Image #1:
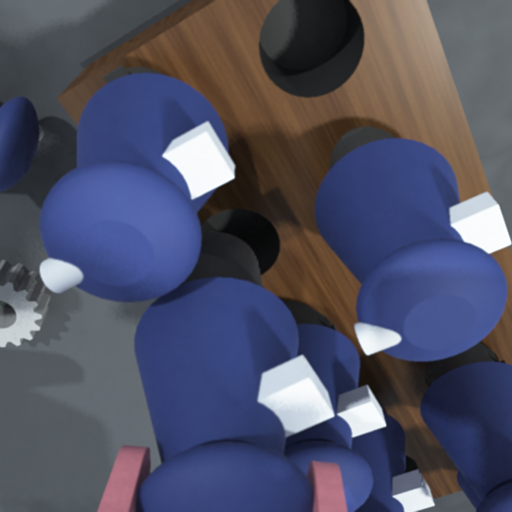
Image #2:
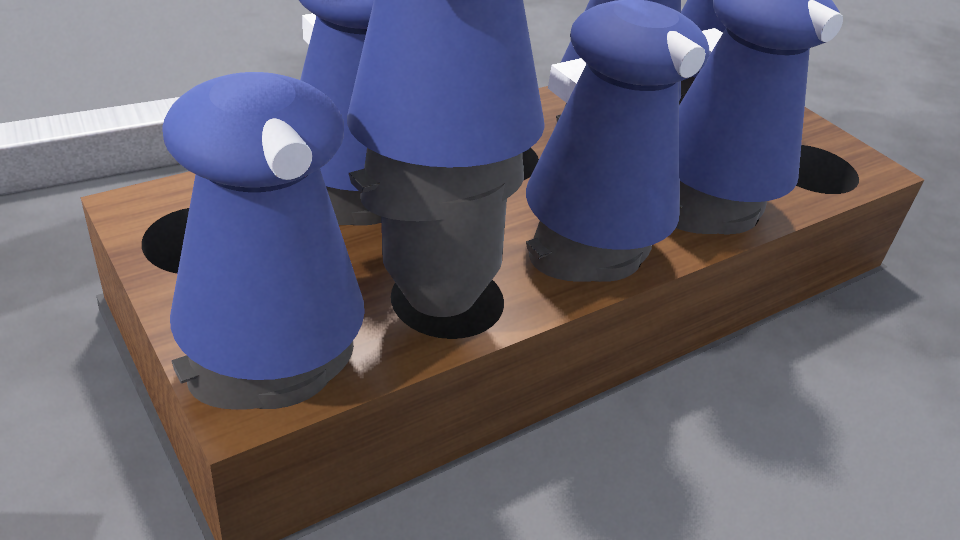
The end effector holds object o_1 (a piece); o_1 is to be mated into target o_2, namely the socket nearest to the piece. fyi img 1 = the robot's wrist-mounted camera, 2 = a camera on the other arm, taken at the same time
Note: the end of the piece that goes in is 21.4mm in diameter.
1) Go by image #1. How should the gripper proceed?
Tilt the piece's tail end 4° left and 3° away from the camera, pivoting on its tip. Shift the piece 6.3 mm right and 1.5 mm away from the camera. Then push it straight in.
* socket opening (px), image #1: (237, 246)
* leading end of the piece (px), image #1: (212, 253)
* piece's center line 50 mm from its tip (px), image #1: (219, 400)
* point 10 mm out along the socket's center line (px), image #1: (237, 268)
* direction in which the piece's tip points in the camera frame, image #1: [-0.07, -0.51, 0.86]
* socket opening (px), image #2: (447, 298)
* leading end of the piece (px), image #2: (441, 295)
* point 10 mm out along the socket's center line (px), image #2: (451, 259)
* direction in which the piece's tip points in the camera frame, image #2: [-0.04, 0.81, 0.59]
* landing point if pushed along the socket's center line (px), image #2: (439, 320)
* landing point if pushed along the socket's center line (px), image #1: (213, 240)
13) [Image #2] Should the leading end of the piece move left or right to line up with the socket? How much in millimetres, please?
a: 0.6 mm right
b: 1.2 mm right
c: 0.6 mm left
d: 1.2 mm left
b
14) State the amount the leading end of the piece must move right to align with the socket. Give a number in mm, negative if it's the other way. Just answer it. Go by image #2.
1.2
